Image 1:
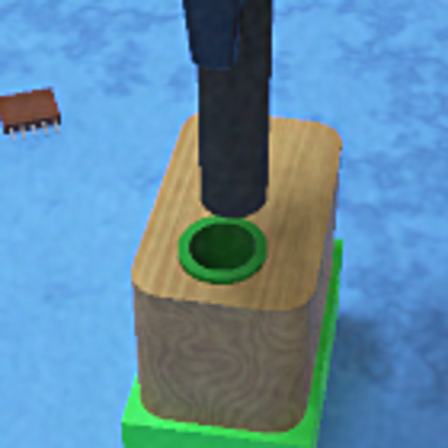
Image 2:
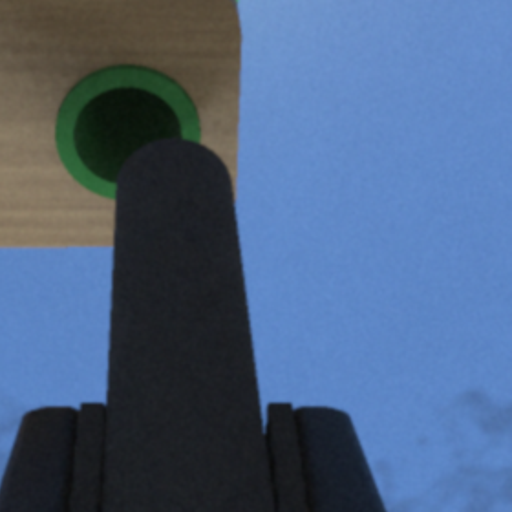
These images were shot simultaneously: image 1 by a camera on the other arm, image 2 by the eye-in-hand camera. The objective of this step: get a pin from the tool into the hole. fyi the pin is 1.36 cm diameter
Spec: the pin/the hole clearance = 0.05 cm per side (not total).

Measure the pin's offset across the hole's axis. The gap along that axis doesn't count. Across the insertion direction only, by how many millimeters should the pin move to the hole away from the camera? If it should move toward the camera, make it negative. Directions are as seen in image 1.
+7 mm
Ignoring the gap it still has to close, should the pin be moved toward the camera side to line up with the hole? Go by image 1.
No
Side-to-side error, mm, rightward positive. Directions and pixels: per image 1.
2 mm
